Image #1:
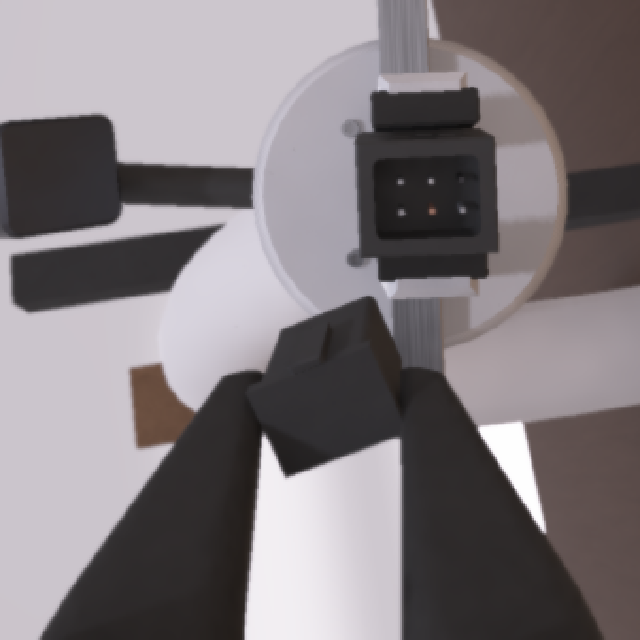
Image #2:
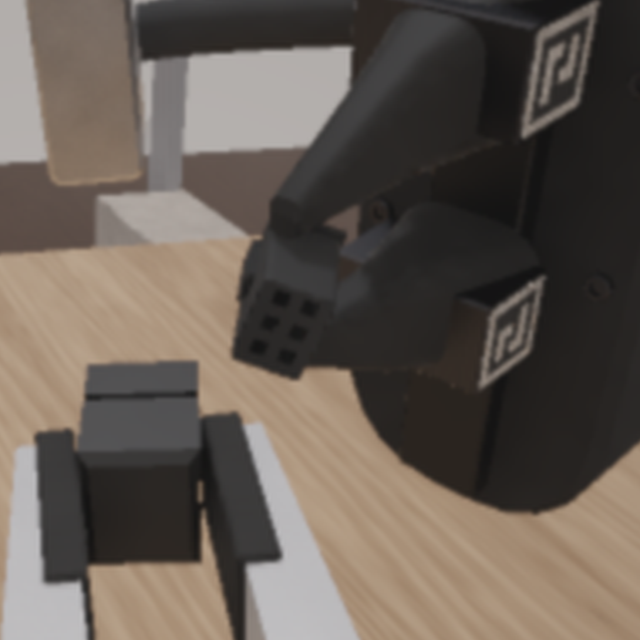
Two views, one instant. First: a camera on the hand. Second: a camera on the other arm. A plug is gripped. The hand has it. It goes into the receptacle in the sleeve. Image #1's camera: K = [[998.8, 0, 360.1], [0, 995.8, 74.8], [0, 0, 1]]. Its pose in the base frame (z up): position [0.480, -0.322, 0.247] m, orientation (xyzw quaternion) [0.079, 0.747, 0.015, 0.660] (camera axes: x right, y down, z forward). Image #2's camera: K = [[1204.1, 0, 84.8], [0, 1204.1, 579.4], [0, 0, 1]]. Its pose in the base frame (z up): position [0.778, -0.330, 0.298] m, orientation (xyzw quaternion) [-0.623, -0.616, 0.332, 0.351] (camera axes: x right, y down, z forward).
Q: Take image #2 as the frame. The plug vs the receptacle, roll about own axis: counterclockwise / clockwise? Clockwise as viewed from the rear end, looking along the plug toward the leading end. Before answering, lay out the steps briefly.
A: Across its leading end, its midline runs from (245, 319) to (318, 345)
Matched to the receptacle, that would run from (242, 331) to (321, 333)
So it's rolled about 20° counterclockwise
Final answer: counterclockwise
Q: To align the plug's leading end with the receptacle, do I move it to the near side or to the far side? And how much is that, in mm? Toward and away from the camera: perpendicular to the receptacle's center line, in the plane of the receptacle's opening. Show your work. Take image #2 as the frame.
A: Leading end at (281, 332), receptacle at (145, 417)
Gap along the axis ≈ 1.2 mm
Pushed straight in, it lands at (282, 336)
Its miss has a component of 73.6 px to the near side
Scale that way ≈ 6.03 px/mm
Offset = 73.6 / 6.03 = 12.2 mm
Final answer: far side, 12.2 mm
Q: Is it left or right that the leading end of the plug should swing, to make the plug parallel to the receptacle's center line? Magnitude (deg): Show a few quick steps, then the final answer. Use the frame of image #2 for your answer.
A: Leading end at (281, 332)
10 mm back along its center line: (286, 295)
If it were straight, that would be at (277, 298)
The difference has a component of 8.5 px right
At about 6.92 px/mm, that's 8.5 / 6.92 = 1.2 mm
Its rear end leans asin(1.2 / 10) = 7° that way, so its leading end points left
Final answer: right, 7°
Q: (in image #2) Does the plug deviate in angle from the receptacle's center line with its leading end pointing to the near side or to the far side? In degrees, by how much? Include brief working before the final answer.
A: Leading end at (281, 332)
10 mm back along its center line: (286, 295)
If it were straight, that would be at (277, 298)
The difference has a component of 3.0 px to the near side
At about 6.21 px/mm, that's 3.0 / 6.21 = 0.5 mm
Its rear end leans asin(0.5 / 10) = 3° that way, so its leading end points to the far side
Final answer: far side, 3°
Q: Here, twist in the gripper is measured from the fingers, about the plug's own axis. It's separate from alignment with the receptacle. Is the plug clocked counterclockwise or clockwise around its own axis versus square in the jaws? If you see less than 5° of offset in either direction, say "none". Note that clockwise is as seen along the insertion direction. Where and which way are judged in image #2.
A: counterclockwise
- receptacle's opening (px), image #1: (427, 197)
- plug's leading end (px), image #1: (340, 347)
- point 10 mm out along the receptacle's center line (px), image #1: (430, 207)
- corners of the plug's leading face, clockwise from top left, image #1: (277, 329), (373, 292), (404, 364), (309, 400)
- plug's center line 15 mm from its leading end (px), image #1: (330, 396)
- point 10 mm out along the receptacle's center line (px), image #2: (147, 381)
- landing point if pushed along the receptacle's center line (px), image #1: (341, 344)
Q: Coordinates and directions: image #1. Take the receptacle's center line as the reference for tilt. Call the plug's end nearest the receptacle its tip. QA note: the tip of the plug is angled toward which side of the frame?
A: Right
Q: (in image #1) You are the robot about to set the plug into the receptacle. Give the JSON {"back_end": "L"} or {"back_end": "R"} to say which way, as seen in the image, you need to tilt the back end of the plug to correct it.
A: {"back_end": "R"}
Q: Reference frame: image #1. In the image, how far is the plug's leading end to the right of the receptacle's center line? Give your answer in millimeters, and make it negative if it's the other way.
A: -11.7
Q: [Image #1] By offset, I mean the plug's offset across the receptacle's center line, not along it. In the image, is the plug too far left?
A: Yes
